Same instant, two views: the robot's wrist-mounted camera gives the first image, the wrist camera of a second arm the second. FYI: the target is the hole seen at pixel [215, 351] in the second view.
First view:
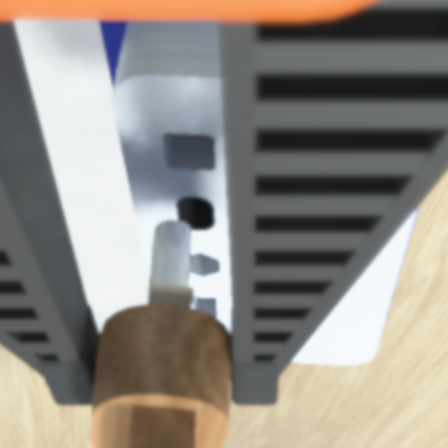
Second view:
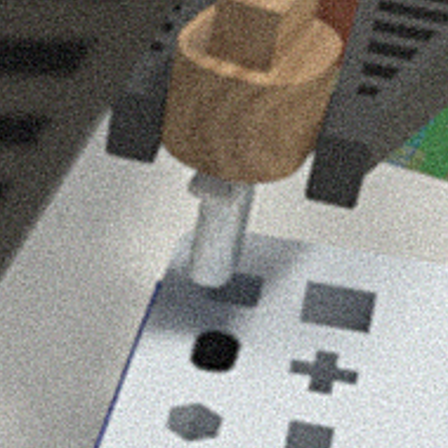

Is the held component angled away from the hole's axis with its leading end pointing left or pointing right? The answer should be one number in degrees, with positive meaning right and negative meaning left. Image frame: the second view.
-4

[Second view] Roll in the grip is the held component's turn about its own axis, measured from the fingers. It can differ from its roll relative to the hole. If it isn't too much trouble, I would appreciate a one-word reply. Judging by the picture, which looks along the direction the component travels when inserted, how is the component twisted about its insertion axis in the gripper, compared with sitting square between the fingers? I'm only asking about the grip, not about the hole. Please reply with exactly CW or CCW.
CW

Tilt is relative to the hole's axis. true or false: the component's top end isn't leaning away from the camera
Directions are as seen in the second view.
false

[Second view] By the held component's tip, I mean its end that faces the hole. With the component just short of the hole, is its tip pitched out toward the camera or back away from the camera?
Out toward the camera

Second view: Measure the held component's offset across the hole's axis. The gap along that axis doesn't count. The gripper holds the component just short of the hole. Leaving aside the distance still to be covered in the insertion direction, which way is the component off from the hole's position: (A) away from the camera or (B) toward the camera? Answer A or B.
A

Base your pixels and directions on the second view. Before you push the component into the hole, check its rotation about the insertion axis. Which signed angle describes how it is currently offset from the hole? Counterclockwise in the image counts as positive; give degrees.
-11°

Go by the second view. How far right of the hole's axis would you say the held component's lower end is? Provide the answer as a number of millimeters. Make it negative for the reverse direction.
-2.3
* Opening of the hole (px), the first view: (196, 214)
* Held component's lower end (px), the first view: (171, 237)
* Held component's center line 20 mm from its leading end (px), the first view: (166, 318)
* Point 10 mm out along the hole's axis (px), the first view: (191, 251)
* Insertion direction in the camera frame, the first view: [0.07, -0.88, 0.46]
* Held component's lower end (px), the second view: (212, 269)
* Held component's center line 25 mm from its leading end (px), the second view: (238, 147)
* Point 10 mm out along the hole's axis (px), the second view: (220, 307)
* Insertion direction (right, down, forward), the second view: [0.00, 0.76, 0.65]
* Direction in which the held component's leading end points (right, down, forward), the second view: [-0.08, 0.78, 0.63]
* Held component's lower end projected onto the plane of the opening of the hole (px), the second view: (206, 322)
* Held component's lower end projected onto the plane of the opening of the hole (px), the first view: (178, 190)

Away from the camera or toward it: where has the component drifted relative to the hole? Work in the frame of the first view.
Toward it

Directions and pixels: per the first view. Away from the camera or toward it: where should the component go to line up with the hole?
Away from it

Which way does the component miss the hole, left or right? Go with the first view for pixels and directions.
left

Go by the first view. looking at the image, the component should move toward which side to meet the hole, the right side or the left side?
the right side
